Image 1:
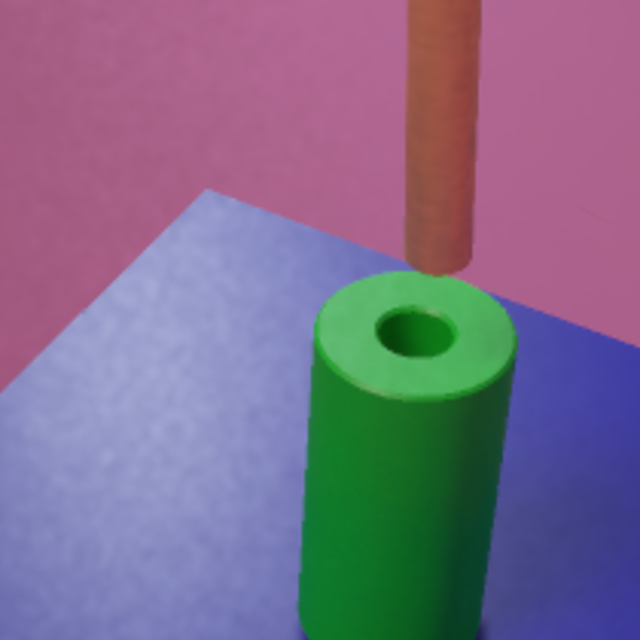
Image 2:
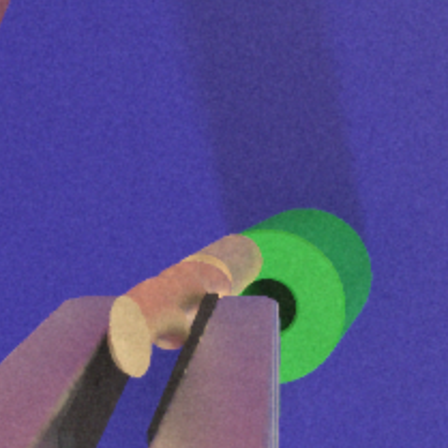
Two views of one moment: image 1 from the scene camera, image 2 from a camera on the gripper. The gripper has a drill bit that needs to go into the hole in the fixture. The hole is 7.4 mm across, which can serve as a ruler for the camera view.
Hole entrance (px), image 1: [416, 331]
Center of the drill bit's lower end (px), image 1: [438, 259]
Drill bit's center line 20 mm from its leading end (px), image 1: [442, 70]
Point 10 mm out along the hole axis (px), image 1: [424, 247]
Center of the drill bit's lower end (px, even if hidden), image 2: [236, 260]
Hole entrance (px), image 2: [266, 307]
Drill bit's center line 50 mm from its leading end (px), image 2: [175, 303]
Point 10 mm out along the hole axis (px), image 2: [254, 318]
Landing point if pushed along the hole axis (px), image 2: [255, 248]
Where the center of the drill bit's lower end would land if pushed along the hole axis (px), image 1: [425, 382]

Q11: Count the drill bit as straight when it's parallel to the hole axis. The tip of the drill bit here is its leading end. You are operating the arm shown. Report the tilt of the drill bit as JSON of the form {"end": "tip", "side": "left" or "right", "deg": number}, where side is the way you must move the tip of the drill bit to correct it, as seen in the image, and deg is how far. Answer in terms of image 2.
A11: {"end": "tip", "side": "right", "deg": 4}

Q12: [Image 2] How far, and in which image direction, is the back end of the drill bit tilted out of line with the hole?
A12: 4° to the right

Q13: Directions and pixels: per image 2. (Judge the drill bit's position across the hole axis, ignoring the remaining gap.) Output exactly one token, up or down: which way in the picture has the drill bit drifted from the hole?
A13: up

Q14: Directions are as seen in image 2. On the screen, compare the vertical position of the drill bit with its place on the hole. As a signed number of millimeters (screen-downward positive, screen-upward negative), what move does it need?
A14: +7.5 mm

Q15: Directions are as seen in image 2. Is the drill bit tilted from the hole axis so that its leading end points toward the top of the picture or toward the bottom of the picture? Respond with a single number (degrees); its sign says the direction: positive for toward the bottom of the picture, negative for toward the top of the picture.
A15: 1

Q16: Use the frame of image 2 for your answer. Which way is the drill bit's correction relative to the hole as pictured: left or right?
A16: Right

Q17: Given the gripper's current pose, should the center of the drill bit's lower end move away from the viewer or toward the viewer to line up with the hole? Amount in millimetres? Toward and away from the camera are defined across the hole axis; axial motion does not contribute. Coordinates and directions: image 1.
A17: Away, 7.5 mm

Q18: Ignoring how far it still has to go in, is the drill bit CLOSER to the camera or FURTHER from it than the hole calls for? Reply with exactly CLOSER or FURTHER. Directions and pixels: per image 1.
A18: CLOSER

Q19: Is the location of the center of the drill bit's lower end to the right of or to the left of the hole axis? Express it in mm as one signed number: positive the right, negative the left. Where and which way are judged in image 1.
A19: 1.4

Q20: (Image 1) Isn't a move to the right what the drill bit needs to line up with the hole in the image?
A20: No

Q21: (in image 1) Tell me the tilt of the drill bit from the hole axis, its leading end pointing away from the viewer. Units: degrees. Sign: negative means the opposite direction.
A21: 1
